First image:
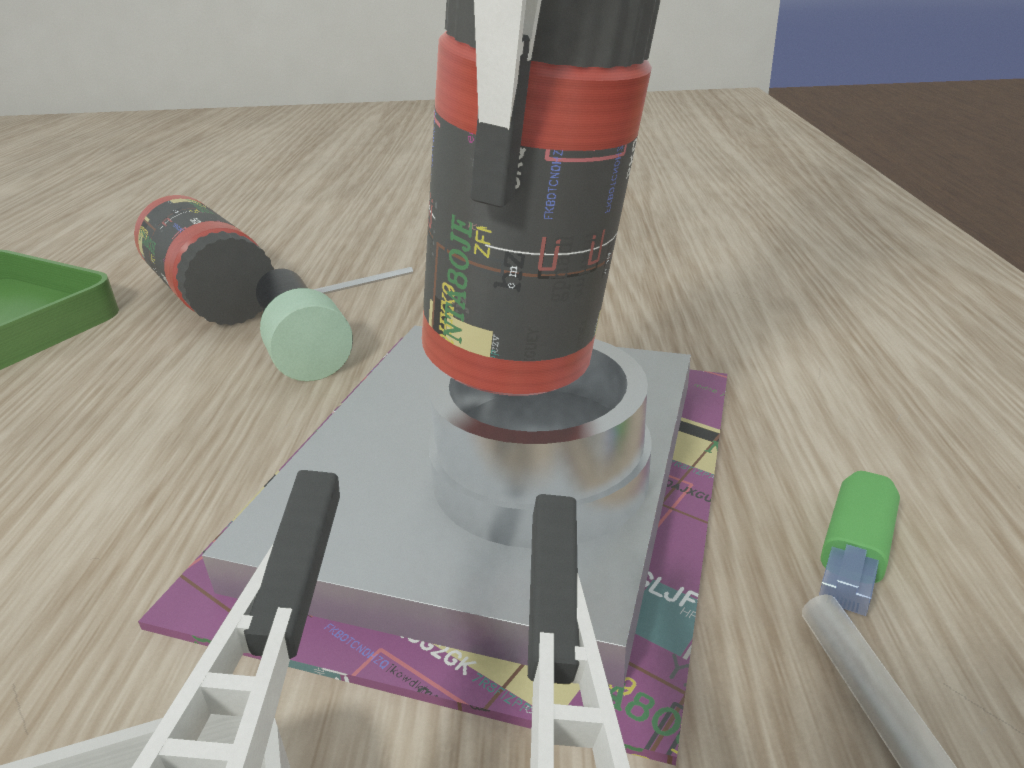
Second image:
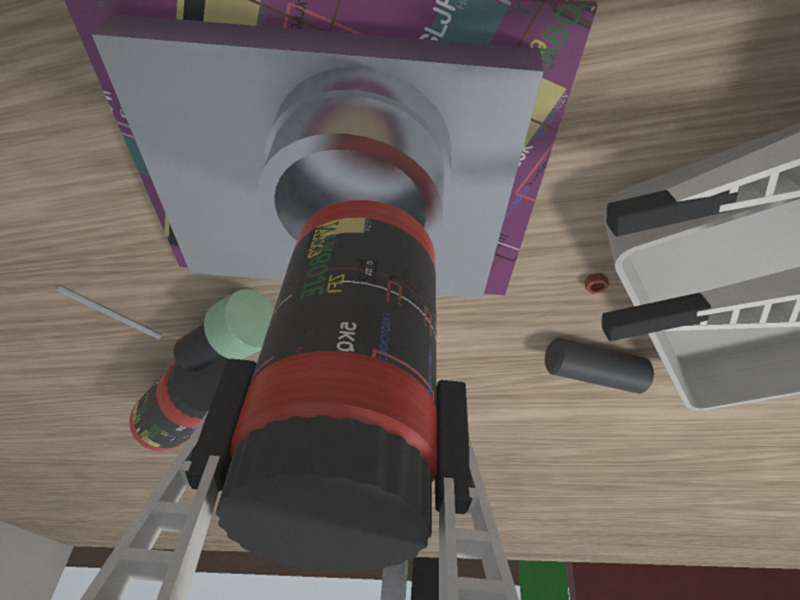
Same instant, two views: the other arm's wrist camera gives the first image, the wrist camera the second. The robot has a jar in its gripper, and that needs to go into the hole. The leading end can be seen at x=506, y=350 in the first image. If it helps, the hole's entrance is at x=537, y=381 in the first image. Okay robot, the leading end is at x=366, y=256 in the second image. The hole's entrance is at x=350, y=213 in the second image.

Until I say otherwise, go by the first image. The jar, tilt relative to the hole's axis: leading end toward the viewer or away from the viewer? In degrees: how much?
away, 4°
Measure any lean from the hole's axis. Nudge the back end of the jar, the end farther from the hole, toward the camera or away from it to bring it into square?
Away from it
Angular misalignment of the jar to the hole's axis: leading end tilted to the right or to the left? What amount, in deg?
left, 9°
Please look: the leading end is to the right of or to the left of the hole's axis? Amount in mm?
left, 8 mm
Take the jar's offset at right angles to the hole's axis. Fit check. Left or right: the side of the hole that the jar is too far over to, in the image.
Left
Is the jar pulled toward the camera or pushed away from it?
pulled
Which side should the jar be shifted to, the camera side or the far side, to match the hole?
The far side, 4 mm.
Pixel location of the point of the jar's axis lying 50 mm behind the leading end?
x=531, y=162
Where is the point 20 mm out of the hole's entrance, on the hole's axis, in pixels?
x=535, y=315
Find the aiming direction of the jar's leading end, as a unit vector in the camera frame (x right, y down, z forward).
[-0.12, 0.81, 0.57]
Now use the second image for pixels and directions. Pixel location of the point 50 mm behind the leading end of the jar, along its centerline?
x=347, y=380
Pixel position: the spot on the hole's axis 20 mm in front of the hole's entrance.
x=341, y=259
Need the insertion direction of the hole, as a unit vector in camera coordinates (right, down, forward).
[0.08, -0.79, 0.61]
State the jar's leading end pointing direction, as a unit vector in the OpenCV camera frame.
[0.05, -0.67, 0.74]
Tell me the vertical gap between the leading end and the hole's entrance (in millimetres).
12 mm
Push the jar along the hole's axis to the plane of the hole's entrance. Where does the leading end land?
x=370, y=229
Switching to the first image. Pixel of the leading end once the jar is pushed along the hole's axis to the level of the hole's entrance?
x=508, y=390
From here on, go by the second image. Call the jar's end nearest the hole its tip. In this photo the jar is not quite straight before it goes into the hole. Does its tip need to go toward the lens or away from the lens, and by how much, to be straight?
Toward the lens, 10°
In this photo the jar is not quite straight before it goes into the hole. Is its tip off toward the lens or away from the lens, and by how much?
Away from the lens, 10°
